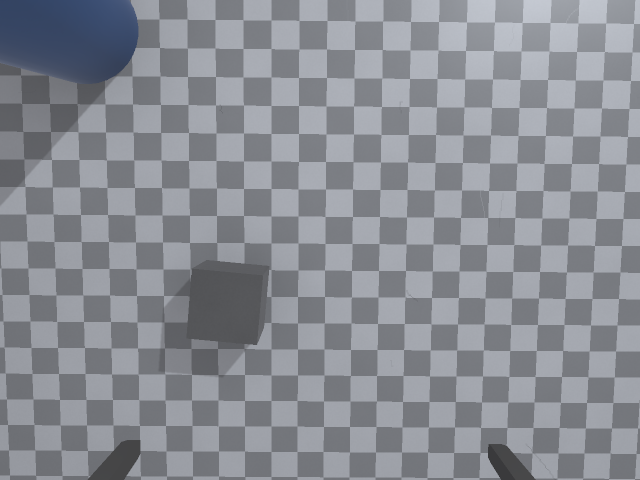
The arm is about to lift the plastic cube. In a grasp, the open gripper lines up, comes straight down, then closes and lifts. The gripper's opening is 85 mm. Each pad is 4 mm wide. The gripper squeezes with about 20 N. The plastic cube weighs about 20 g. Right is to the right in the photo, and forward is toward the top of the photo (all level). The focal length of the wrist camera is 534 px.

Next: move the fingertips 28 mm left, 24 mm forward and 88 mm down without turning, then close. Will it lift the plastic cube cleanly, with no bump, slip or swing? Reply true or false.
true
